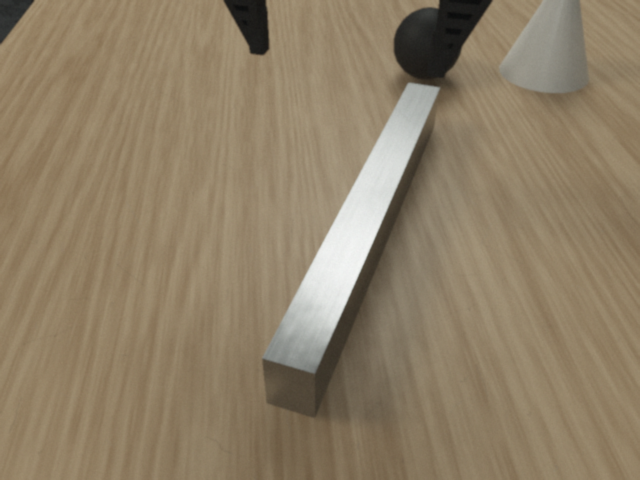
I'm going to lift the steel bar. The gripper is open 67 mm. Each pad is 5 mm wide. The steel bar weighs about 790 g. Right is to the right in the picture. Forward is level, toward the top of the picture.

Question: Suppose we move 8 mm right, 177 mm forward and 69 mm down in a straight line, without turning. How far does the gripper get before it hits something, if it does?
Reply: About 160 mm
